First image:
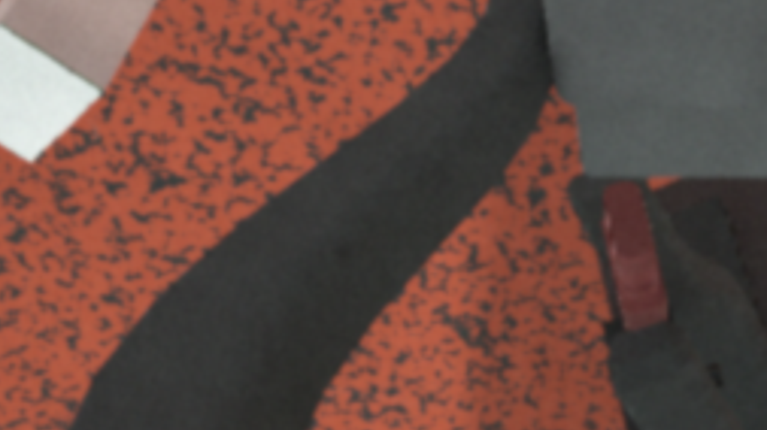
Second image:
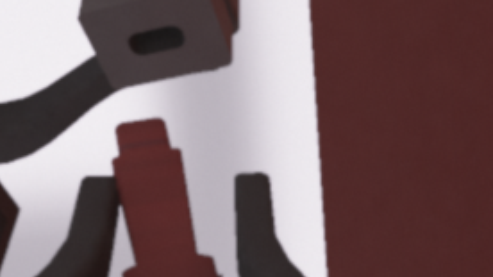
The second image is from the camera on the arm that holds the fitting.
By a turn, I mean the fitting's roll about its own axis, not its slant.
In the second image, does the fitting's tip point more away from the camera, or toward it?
away
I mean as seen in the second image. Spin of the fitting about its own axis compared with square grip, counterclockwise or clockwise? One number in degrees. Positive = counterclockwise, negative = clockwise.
0
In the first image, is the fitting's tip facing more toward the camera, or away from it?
toward
